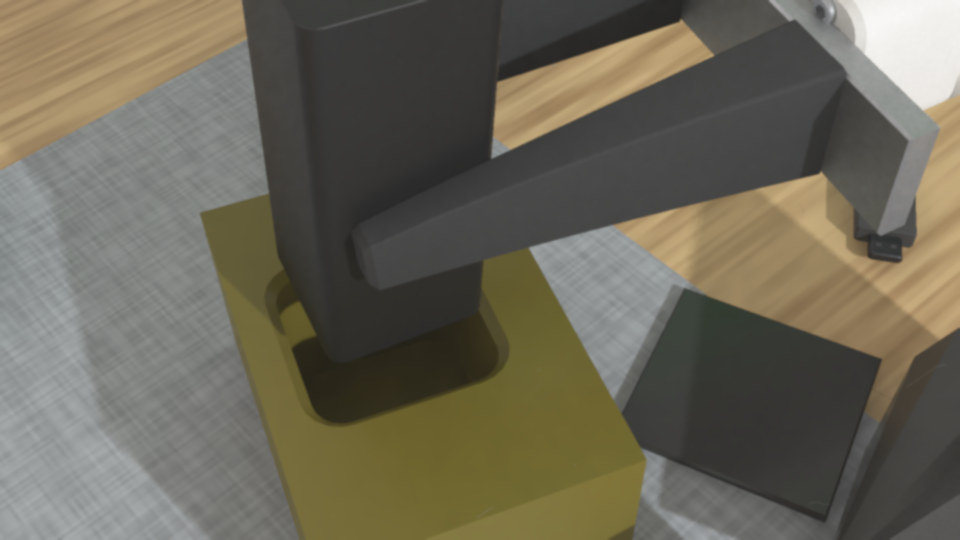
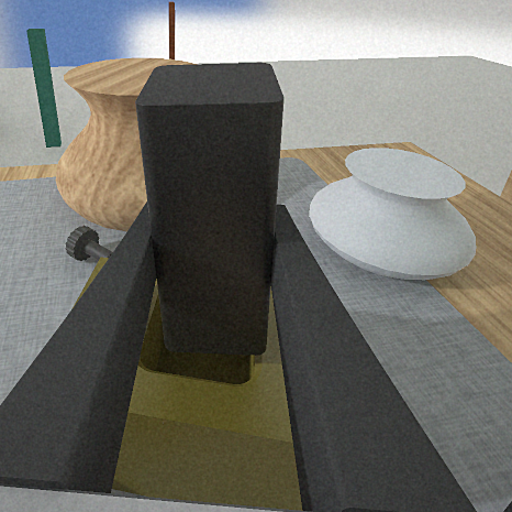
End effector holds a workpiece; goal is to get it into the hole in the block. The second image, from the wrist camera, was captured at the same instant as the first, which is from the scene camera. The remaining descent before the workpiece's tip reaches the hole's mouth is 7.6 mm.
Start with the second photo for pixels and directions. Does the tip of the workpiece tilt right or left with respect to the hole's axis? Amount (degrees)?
right, 3°

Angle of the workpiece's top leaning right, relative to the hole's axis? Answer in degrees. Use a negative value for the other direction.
-3

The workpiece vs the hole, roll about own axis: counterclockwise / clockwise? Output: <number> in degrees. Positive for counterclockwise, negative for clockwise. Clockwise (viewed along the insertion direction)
5

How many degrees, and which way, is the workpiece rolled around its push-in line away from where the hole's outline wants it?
5° counterclockwise.

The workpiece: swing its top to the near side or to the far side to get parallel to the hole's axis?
far side

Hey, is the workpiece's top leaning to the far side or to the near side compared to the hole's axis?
near side

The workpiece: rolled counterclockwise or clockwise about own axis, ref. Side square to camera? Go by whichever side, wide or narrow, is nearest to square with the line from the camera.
clockwise

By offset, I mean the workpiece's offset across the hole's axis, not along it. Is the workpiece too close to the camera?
Yes.
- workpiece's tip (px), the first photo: [377, 277]
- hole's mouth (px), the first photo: [384, 321]
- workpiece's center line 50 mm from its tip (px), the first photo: [370, 84]
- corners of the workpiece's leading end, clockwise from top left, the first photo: [272, 246], [418, 197], [486, 310], [332, 368]
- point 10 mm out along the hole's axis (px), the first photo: [380, 288]
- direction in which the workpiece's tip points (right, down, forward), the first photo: [-0.05, 0.62, 0.79]
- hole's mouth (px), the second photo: [201, 324]
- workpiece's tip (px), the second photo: [215, 311]
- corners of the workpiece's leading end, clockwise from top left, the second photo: [174, 276], [259, 278], [267, 356], [163, 351]
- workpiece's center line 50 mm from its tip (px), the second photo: [212, 182]
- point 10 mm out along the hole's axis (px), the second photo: [202, 303]
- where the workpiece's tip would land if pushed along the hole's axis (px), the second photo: [214, 328]
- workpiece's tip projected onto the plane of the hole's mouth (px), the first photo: [380, 302]

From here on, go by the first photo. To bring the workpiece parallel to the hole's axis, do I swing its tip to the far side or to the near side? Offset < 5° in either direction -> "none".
none

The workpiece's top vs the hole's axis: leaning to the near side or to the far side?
near side
